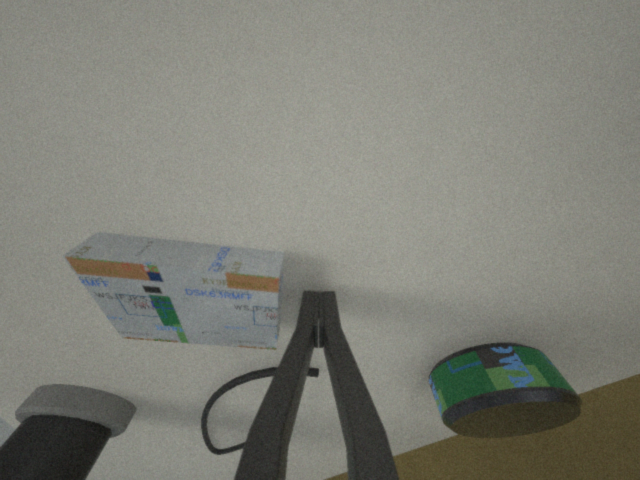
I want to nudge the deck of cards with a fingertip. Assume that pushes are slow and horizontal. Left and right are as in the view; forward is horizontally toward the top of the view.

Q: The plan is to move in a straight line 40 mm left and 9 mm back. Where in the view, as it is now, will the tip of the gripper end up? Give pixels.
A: (251, 312)

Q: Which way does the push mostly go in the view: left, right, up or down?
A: left

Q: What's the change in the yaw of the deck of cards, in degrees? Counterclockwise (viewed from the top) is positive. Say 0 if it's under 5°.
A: -10

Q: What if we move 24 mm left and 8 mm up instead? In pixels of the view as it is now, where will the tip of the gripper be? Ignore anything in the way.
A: (274, 315)

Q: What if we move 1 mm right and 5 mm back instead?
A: (320, 309)
